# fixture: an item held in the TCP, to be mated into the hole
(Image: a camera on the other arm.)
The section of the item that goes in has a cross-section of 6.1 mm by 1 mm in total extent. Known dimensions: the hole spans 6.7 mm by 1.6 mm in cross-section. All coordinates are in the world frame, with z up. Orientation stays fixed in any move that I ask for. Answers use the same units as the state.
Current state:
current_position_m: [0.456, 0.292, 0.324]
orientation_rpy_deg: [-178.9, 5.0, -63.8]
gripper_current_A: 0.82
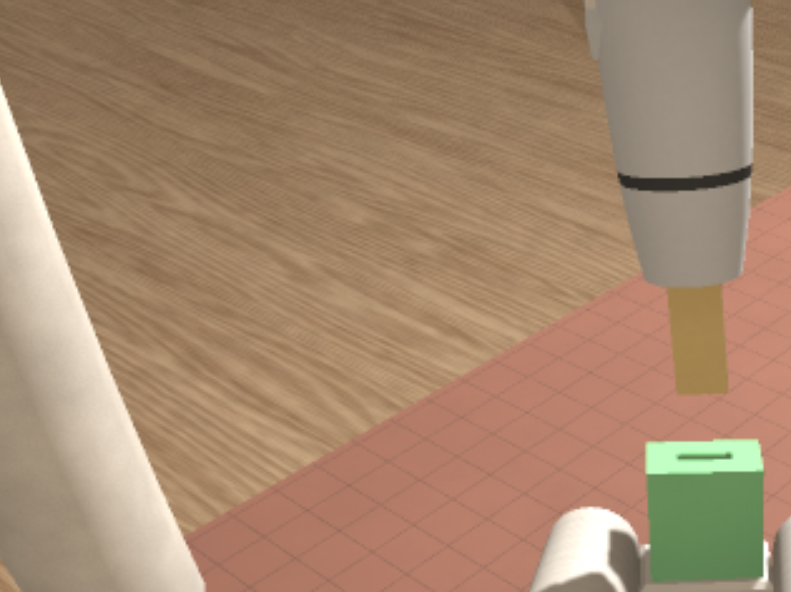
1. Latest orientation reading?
[-178.9, 5.0, -63.8]
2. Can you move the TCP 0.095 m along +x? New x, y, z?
[0.551, 0.292, 0.324]
